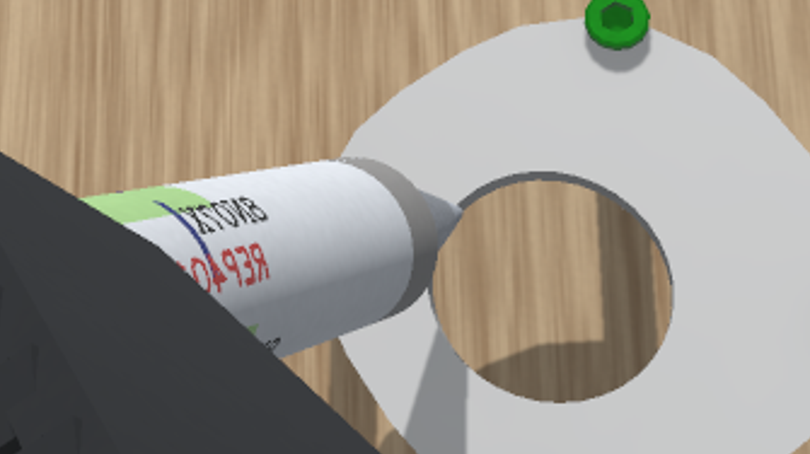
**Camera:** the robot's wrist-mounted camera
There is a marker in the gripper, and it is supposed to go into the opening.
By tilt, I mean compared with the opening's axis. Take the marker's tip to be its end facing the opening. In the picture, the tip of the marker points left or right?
right

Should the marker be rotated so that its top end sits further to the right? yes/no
yes

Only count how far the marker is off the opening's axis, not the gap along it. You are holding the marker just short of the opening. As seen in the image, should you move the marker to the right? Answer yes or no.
Yes

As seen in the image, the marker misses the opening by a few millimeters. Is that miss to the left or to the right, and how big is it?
To the left, 7.0 mm

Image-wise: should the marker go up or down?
Down

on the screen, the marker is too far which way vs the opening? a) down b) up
b

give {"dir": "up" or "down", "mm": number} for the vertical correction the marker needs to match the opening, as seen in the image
{"dir": "down", "mm": 6.5}

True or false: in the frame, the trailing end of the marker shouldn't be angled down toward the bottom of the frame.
True

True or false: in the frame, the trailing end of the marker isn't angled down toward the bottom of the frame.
False
